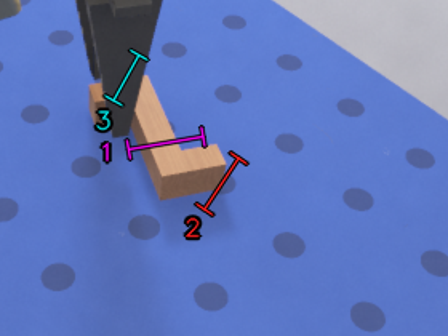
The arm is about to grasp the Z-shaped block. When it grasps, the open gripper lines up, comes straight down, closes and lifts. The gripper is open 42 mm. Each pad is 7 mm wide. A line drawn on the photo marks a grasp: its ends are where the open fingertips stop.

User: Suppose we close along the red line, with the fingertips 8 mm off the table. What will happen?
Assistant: A finger catches its edge, and pushes it aside.
